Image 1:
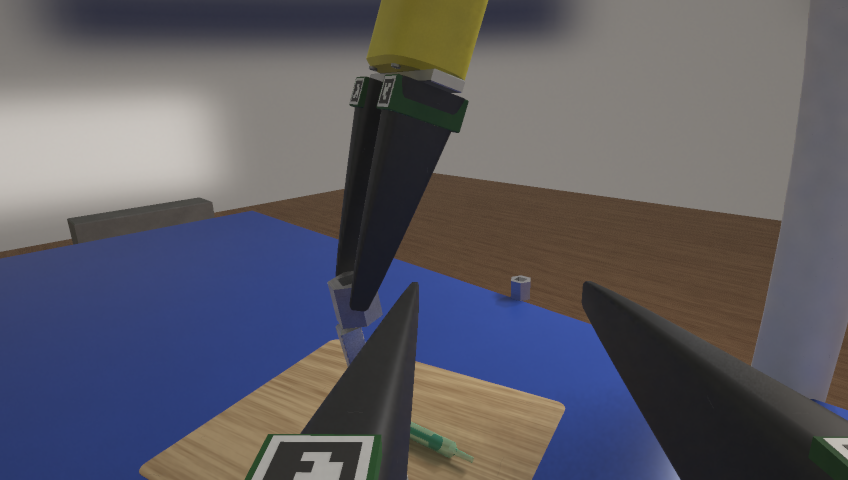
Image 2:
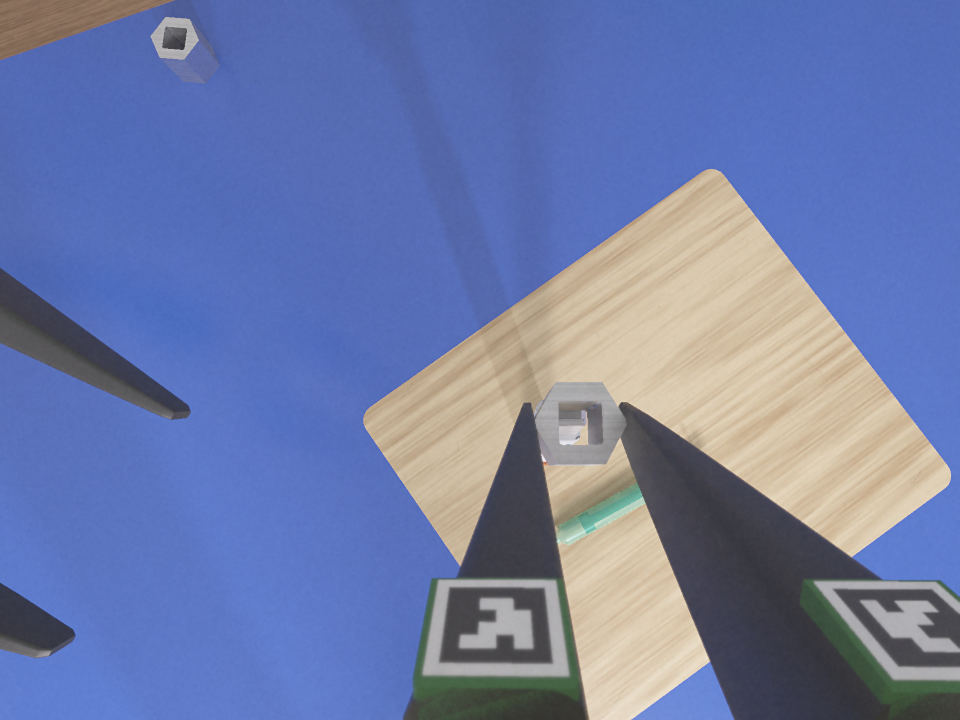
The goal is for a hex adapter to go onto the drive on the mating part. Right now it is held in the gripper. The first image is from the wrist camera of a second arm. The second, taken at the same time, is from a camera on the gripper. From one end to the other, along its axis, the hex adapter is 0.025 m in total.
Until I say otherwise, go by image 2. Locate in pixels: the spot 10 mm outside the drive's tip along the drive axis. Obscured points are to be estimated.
[572, 401]
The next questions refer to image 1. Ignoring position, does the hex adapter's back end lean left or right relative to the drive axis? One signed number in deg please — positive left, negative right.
-2
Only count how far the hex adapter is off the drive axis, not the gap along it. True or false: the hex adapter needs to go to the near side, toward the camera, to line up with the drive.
True
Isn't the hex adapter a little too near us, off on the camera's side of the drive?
No
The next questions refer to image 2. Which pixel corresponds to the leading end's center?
[568, 429]
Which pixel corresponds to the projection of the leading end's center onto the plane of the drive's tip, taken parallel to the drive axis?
[568, 430]
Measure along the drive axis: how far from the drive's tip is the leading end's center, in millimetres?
1 mm
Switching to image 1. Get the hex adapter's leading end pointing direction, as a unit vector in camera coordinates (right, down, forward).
[0.16, 0.93, 0.33]
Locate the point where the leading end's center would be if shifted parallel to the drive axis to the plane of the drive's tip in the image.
[360, 319]
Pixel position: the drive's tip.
[347, 324]
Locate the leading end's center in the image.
[359, 317]
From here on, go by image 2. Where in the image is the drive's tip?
[568, 406]
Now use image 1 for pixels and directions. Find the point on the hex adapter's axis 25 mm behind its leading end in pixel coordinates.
[350, 279]
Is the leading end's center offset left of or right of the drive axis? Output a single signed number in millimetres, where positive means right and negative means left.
8
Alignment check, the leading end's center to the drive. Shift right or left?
left
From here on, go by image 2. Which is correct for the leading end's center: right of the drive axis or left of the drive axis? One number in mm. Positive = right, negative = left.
0
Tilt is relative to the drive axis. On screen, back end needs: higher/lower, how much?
Higher, 3°
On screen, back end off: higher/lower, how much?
Lower, 3°
